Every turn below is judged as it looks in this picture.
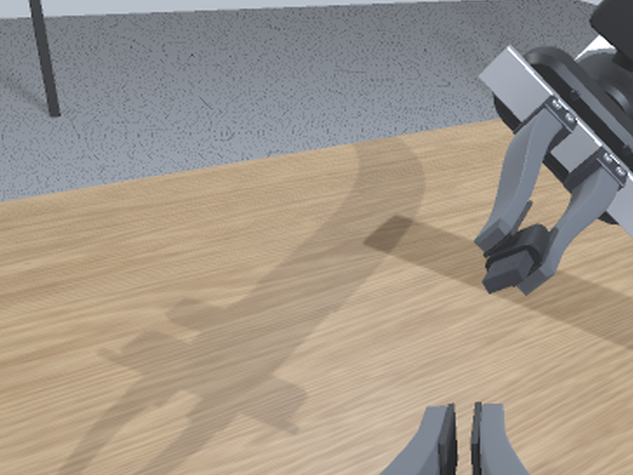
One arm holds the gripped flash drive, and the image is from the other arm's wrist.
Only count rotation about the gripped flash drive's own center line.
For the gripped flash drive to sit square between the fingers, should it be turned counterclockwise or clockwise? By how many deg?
16° counterclockwise
